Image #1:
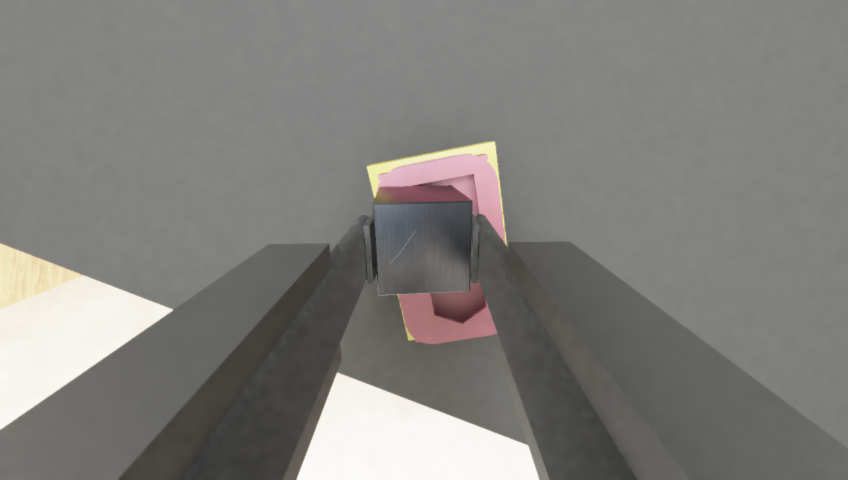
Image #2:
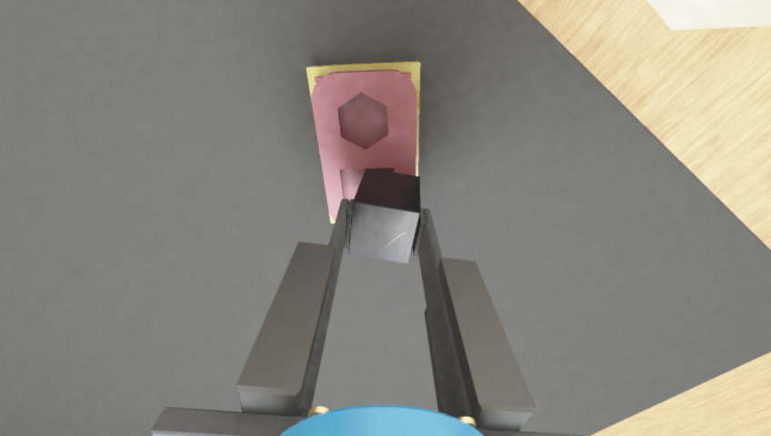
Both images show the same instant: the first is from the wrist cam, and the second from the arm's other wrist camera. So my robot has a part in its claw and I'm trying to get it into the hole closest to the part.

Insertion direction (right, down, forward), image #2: [0.00, -0.51, 0.86]
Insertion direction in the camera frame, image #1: [0.01, -0.31, 0.95]
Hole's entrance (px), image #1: [443, 215]
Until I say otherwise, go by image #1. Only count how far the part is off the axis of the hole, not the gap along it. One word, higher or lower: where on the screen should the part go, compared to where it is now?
higher
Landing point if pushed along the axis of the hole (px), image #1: [416, 219]
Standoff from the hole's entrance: 0.0037 m
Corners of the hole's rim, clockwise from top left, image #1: [401, 187], [473, 173], [483, 242], [415, 254]
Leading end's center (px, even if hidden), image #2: [389, 195]
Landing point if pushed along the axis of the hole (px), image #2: [389, 193]
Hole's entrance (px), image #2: [368, 193]
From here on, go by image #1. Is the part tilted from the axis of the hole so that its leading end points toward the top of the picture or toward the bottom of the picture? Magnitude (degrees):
2° down
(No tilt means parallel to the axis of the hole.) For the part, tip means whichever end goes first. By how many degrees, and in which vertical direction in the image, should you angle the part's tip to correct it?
2° up
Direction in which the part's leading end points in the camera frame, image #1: [-0.08, -0.28, 0.96]
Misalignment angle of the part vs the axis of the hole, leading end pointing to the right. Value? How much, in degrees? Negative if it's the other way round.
-5
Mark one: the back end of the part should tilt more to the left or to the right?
left
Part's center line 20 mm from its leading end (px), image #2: [386, 209]
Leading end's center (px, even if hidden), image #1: [416, 221]
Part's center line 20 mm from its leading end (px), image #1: [418, 230]
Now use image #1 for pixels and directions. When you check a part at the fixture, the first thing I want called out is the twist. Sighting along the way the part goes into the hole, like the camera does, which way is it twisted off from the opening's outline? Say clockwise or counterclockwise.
clockwise
